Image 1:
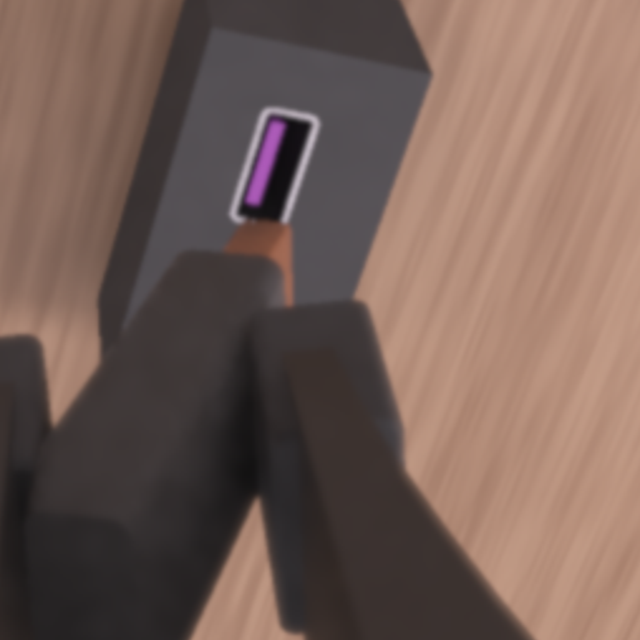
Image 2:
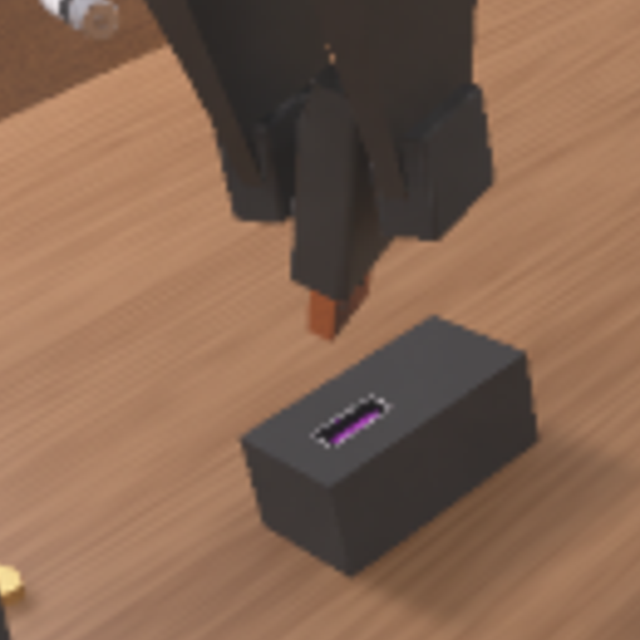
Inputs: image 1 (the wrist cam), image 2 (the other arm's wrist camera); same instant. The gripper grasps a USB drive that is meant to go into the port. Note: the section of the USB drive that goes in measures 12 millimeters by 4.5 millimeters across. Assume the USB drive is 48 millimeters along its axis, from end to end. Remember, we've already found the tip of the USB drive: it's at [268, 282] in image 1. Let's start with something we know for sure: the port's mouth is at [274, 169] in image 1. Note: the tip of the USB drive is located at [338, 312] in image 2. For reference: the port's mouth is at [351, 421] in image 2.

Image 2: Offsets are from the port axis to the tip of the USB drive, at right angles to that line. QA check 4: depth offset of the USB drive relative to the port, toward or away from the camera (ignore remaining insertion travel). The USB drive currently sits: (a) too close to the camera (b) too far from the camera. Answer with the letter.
a
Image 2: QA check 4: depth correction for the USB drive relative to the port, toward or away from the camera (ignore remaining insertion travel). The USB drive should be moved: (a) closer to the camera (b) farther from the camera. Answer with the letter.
b
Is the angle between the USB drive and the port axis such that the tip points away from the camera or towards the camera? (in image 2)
Away
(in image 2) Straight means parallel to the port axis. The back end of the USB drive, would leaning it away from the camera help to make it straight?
Yes
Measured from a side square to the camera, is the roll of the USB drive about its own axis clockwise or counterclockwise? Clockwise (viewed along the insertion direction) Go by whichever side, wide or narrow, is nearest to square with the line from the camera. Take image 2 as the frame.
Clockwise
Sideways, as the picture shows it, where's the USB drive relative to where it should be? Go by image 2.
Too far right
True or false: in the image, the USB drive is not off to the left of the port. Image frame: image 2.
True
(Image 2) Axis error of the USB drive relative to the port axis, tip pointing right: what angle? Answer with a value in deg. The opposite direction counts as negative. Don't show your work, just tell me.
-11
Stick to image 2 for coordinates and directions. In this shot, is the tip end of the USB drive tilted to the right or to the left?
It's tilted to the left.
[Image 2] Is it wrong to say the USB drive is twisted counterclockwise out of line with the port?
No
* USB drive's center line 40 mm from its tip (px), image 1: [123, 533]
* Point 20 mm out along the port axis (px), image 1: [299, 278]
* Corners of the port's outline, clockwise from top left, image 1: [267, 110], [315, 120], [281, 225], [233, 216]
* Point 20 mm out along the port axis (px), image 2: [328, 317]
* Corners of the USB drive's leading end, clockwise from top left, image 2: [344, 283], [370, 294], [332, 343], [306, 331]
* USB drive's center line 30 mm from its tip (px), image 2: [350, 168]
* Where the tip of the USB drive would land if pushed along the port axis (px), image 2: [363, 429]
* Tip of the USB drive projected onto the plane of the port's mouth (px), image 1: [243, 160]
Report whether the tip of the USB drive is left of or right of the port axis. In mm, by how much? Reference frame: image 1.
Left, 2.8 mm
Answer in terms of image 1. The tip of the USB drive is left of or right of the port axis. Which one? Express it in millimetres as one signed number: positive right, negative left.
-2.8
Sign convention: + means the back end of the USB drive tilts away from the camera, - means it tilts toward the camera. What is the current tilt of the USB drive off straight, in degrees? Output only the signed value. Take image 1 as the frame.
-12
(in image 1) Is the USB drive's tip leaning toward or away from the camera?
It's leaning away from the camera.
